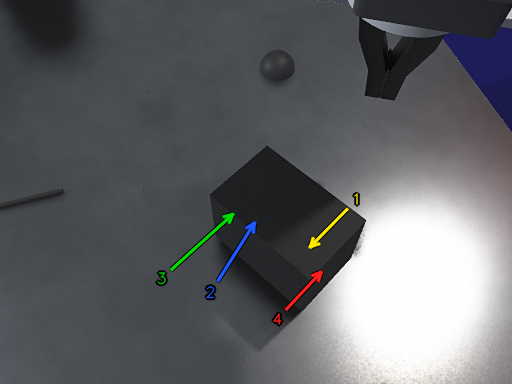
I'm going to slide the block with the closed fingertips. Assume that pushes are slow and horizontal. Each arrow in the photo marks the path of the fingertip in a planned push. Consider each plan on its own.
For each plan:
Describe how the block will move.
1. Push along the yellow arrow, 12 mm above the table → It slides, and turns clockwise by about 20° (seen from above).
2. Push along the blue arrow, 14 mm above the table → It slides, and turns clockwise by about 30° (seen from above).
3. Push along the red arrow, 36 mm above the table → It slides, and turns counterclockwise by about 25° (seen from above).
